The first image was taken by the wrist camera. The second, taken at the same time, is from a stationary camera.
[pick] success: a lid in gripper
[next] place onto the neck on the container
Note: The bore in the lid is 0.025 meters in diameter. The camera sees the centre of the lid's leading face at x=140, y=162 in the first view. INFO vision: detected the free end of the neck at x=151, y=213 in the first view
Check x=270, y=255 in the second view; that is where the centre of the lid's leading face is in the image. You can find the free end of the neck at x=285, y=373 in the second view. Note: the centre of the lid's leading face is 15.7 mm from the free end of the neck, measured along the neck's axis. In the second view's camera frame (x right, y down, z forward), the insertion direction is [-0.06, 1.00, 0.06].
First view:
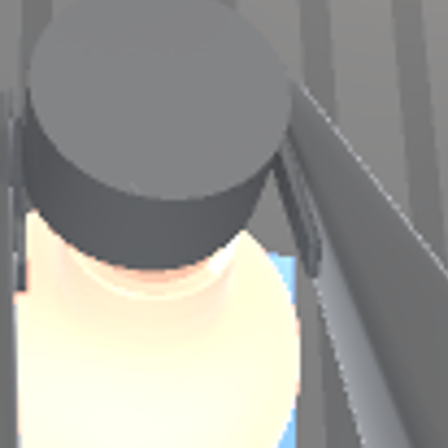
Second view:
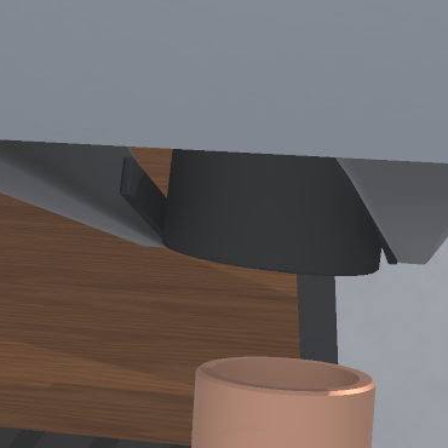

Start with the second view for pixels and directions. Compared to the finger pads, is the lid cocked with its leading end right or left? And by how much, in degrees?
4 degrees left
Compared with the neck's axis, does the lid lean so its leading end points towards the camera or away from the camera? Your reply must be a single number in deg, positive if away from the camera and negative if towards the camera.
+1
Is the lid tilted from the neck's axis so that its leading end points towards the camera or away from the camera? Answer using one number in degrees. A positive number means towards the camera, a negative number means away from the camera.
-1
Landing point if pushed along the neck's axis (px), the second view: x=262, y=373
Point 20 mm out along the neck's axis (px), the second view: x=295, y=224
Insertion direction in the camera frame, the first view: [-0.04, 0.65, 0.76]
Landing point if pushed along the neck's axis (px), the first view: x=131, y=228
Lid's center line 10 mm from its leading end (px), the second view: x=279, y=180
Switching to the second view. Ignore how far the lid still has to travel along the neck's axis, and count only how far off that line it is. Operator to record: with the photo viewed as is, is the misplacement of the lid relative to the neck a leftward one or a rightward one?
Leftward
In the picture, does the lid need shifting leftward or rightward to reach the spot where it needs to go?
It needs shifting rightward.
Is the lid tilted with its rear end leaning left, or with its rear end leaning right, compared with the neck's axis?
Right
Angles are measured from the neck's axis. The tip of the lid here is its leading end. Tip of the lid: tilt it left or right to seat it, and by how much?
Right by 3°
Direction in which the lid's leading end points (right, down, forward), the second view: [-0.12, 0.99, 0.08]
